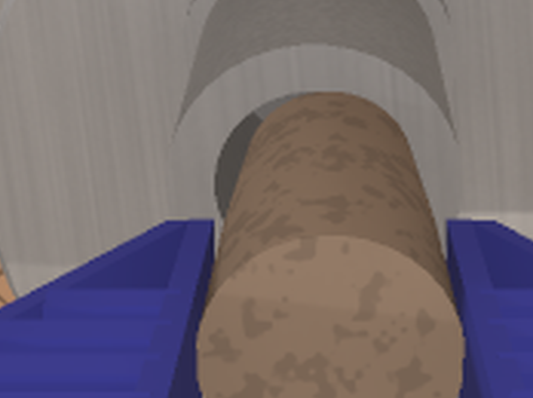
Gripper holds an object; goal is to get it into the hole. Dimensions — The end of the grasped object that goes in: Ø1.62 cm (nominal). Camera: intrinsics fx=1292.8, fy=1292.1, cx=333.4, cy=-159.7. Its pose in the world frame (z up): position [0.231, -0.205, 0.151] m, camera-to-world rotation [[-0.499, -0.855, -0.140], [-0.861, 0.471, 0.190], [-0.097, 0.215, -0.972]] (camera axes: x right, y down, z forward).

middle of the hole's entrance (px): (314, 185)
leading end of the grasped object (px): (329, 170)
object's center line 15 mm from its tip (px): (329, 264)
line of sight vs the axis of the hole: 27°
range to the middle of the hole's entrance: 11.2 cm
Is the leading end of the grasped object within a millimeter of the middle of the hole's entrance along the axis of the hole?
yes
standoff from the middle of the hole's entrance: 0 mm
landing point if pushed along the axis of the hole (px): (329, 169)
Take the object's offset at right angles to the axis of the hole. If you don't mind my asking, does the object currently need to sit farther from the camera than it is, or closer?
farther
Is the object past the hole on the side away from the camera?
No
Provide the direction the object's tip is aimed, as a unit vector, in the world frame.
[0.04, 0.09, -0.99]
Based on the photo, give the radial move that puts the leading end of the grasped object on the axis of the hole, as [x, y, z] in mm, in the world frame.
[-0.6, 1.8, 0.1]
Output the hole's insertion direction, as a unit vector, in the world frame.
[0.04, 0.09, -0.99]
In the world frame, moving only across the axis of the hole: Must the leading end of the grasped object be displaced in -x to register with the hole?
yes
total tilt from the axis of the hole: 0°
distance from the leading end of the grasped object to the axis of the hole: 2 mm
